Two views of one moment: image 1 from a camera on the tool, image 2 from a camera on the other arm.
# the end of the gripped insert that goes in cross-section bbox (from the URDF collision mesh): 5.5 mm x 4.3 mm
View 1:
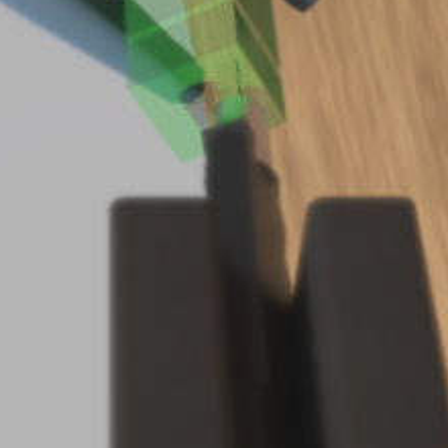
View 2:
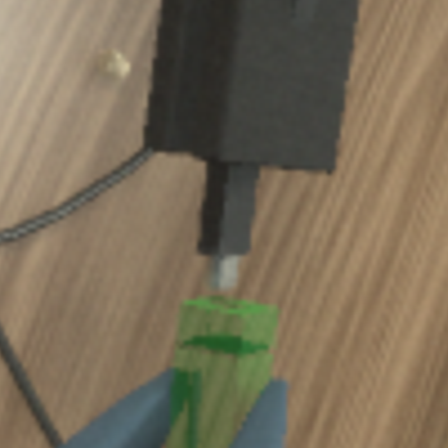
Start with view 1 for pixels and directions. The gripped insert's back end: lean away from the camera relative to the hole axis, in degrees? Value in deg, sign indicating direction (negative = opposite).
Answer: 0
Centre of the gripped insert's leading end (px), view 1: (237, 117)
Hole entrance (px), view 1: (208, 106)
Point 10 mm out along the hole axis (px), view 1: (214, 183)
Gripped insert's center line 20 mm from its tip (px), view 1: (252, 283)
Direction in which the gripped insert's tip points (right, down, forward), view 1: [0.00, -0.78, 0.62]
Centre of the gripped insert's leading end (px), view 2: (218, 286)
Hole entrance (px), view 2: (230, 305)
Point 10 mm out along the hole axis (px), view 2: (238, 239)
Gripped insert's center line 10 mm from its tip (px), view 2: (226, 221)
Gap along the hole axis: 2.3 mm
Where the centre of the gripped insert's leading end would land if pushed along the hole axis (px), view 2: (217, 301)
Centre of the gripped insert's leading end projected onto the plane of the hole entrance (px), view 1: (236, 99)
